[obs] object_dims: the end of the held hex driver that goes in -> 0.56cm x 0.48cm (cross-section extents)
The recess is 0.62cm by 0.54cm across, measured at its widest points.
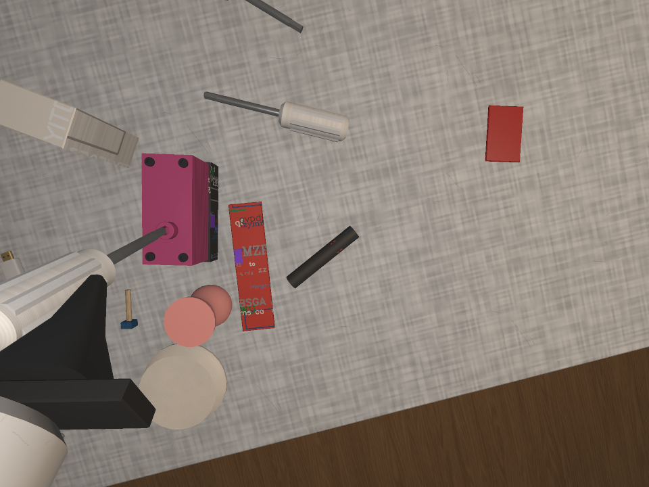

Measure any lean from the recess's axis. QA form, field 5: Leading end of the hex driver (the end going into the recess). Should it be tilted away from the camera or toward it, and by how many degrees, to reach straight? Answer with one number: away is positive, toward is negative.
2.4°
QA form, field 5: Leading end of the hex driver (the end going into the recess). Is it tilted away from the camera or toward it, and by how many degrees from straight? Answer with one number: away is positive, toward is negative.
-2.4°
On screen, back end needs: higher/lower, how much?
Higher, 14.0°
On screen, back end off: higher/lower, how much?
Lower, 14.0°
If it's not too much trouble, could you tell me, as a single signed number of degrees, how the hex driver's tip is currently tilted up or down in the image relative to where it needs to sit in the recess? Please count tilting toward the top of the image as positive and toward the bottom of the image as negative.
+14.0°
